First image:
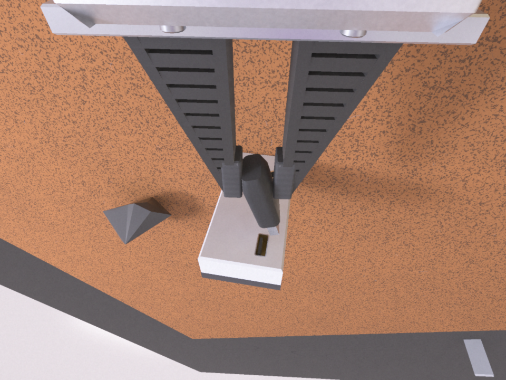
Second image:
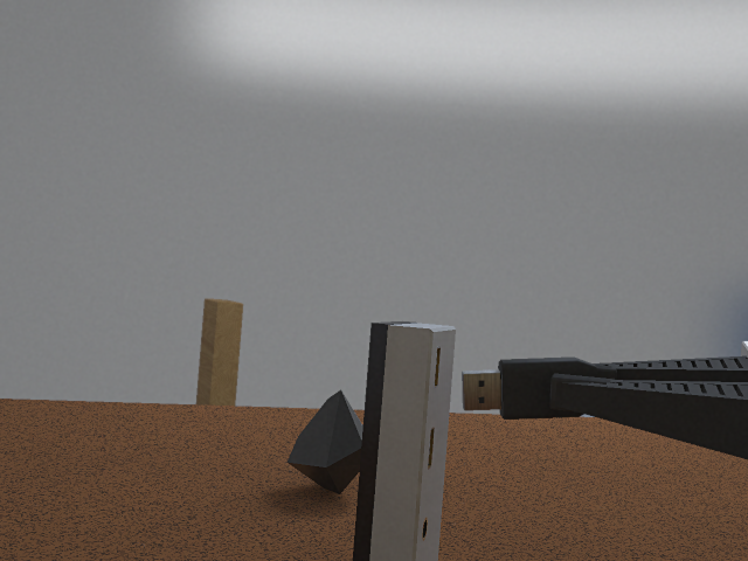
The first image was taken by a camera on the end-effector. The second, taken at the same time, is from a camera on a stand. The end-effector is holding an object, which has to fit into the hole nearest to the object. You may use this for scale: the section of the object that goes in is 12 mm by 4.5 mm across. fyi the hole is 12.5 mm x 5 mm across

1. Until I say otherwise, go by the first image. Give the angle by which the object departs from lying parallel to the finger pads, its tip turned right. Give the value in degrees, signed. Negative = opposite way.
16

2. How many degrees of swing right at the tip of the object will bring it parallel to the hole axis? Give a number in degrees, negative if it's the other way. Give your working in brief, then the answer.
Tip at (274, 224)
30 mm back along its center line: (259, 186)
If it were straight, that would be at (279, 181)
The difference has a component of 19.3 px left
At about 2.43 px/mm, that's 19.3 / 2.43 = 7.9 mm
Its back end leans asin(7.9 / 30) = 15° that way, so its tip points right
Final answer: -15

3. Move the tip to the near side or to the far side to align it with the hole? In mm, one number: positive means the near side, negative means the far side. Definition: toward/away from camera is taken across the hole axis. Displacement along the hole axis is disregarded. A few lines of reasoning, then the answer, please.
The first image: tip at (274, 224), hole at (262, 244)
The second image: tip at (462, 390), hole at (437, 367)
Let g be the gap along the axis, d the offset away from the first image's camera, and s the offset to the right in the first image
s ≈ 5.4 mm
In the first image it looks 10.1 mm out along the axis: 0.54 g + 0.84 d - 0.03 s = 10.1
In the second image it looks 8.7 mm out along the axis: 0.98 g + 0.03 d - 0.19 s = 8.7
Solving: g = 9.7 mm, d = 6.0 mm
Final answer: 6.0

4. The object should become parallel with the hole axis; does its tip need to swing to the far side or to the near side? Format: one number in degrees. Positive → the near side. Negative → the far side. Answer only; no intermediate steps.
6

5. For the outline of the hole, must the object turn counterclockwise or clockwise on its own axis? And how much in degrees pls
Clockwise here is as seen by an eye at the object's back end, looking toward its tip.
8° clockwise

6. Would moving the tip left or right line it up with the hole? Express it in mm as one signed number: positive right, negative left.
-5.4

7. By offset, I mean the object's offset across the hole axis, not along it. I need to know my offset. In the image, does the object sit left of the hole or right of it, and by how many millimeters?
Right of it, 5.4 mm
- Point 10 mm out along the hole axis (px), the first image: (262, 233)
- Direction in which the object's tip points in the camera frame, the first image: [0.26, 0.61, 0.75]
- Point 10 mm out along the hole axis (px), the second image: (467, 370)
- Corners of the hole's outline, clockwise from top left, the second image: (437, 348), (440, 347), (437, 385), (434, 386)
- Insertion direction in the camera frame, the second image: [-0.96, -0.07, 0.27]
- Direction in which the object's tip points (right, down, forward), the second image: [-1.00, 0.04, 0.01]
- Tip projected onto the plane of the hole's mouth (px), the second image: (432, 387)
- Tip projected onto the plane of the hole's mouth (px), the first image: (273, 236)

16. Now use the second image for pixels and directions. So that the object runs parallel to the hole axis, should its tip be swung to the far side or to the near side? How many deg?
14° to the far side
